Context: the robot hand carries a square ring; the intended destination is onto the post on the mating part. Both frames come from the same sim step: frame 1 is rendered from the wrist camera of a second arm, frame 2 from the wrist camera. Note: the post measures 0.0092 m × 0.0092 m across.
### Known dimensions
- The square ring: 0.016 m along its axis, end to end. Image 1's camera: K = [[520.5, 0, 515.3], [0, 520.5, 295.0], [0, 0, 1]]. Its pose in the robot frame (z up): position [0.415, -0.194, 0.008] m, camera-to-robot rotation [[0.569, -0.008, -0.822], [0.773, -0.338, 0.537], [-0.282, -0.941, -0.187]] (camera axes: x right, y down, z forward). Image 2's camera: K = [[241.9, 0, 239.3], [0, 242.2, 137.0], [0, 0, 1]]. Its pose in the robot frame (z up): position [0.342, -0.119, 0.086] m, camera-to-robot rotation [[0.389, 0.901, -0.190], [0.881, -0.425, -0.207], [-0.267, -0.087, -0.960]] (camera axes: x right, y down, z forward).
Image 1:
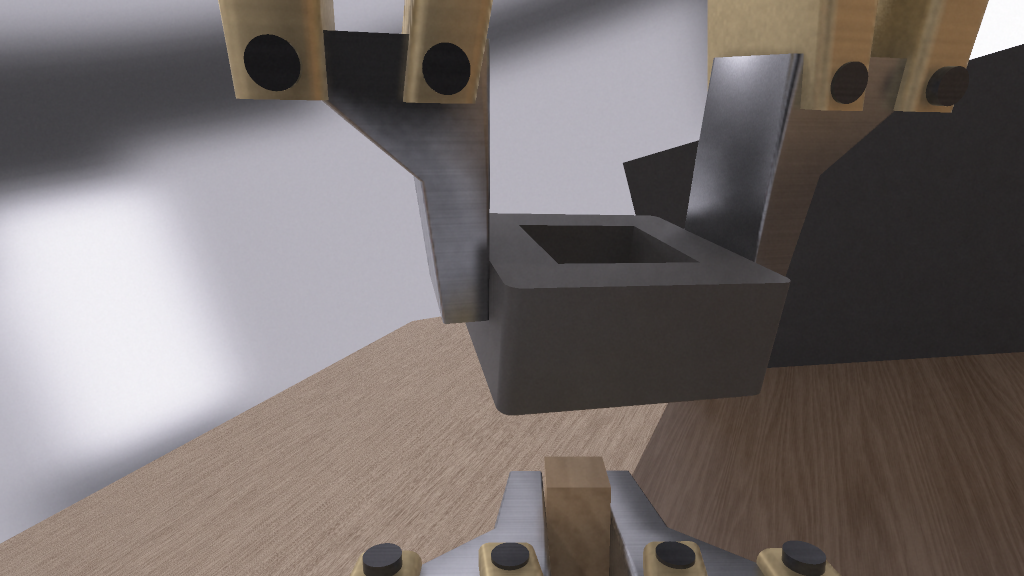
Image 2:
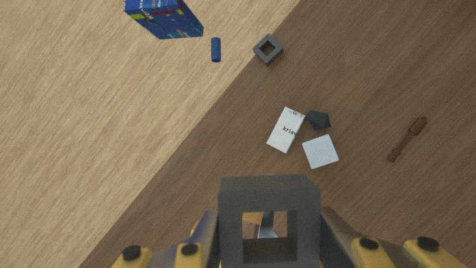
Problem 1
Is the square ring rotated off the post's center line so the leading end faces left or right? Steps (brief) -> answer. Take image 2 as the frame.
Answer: Leading end at (264, 216)
10 mm back along its center line: (267, 229)
If it were straight, that would be at (266, 223)
The difference has a component of 1.0 px right
At about 2.66 px/mm, that's 1.0 / 2.66 = 0.4 mm
Its back end leans asin(0.4 / 10) = 2° that way, so its leading end points left
So: left
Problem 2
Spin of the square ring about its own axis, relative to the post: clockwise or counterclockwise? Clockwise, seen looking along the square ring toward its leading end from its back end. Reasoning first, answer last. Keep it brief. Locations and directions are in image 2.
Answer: Across its leading end, its midline runs from (221, 218) to (306, 214)
Matched to the post, that would run from (222, 207) to (304, 225)
So it's rolled about 15° counterclockwise
So: counterclockwise
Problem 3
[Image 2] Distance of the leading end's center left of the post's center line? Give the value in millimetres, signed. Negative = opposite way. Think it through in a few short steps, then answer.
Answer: Leading end at (264, 216), post at (253, 213)
Gap along the axis ≈ 19.0 mm
Pushed straight on, it lands at (260, 205)
Its miss has a component of 6.4 px right
Scale that way ≈ 2.02 px/mm
Offset = 6.4 / 2.02 = 3.2 mm
So: -3.2
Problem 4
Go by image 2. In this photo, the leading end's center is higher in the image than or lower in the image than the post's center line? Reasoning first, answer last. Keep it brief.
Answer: Leading end at (264, 216), post at (253, 213)
Gap along the axis ≈ 19.0 mm
Pushed straight on, it lands at (260, 205)
Its miss has a component of 7.7 px up in the image
Scale that way ≈ 2.05 px/mm
Offset = 7.7 / 2.05 = 3.8 mm
So: higher
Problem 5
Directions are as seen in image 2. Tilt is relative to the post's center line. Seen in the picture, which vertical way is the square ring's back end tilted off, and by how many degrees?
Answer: Down, 11°
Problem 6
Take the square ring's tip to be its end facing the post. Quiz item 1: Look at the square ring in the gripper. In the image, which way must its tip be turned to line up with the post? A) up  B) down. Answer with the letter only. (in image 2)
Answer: B
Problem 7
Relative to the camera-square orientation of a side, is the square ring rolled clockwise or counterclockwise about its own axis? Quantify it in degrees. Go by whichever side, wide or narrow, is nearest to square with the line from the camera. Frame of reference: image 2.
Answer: clockwise, 14°
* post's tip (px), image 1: (575, 471)
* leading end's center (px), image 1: (588, 341)
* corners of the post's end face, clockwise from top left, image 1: (544, 456), (602, 456), (611, 487), (546, 487)
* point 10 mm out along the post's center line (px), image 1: (576, 408)
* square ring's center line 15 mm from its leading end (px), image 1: (601, 247)
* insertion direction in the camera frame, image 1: [0.01, 0.98, 0.18]
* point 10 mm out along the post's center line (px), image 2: (255, 219)
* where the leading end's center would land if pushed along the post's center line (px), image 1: (587, 457)
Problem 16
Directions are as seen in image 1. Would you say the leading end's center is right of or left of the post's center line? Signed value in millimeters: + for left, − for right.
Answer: -1.7
